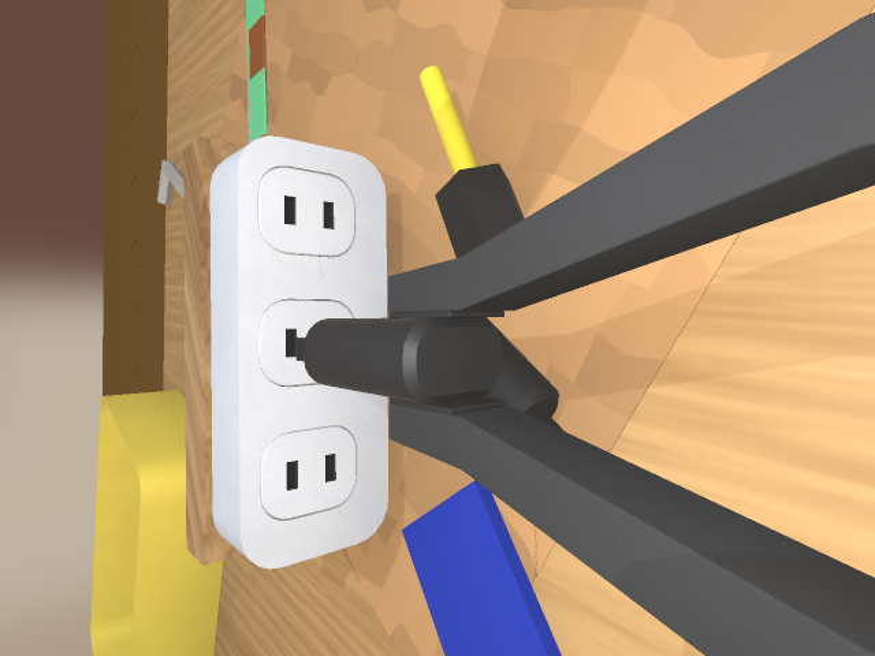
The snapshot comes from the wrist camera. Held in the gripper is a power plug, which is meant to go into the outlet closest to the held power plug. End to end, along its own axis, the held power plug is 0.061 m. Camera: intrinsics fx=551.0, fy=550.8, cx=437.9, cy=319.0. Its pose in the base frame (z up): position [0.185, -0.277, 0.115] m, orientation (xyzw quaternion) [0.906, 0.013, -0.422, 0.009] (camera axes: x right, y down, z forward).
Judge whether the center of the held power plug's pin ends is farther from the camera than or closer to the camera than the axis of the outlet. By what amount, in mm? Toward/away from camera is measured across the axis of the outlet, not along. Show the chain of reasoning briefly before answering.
Tip at (318, 348), outlet at (311, 342)
Gap along the axis ≈ 8.4 mm
Pushed straight in, it lands at (304, 347)
Its miss has a component of 5.8 px closer to the camera
Scale that way ≈ 3.04 px/mm
Offset = 5.8 / 3.04 = 1.9 mm
=> 1.9 mm closer
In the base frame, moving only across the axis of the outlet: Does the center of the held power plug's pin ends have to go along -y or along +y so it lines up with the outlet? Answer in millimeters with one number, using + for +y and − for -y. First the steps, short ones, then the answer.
Move down in the image ≈ -1.6 mm, along [0.04, -1.00, 0.09]
Move farther from the camera ≈ 1.9 mm, along [0.00, -0.09, -1.00]
y: -1.6 × -1.0 + 1.9 × -0.09 = 1.4 mm
=> 1.4
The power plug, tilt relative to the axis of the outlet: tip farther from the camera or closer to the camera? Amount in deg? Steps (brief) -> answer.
If it were straight, the power plug would be seen about 28° from end-on
It's seen about 28° from end-on
Its rear end leans 28 - 28 = 0°
=> 0°
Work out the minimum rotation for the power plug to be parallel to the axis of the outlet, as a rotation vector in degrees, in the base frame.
[0, 0, 0]
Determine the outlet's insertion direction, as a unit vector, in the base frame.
[-1.00, -0.04, 0.00]
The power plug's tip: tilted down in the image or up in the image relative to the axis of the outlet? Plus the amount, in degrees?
0°
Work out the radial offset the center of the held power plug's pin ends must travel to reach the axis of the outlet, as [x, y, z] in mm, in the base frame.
[-0.1, 1.4, -2.0]
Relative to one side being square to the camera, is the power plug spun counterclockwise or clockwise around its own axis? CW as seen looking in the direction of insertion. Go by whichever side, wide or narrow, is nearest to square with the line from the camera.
counterclockwise
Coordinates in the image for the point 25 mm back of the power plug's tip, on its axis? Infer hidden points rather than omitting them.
(365, 351)
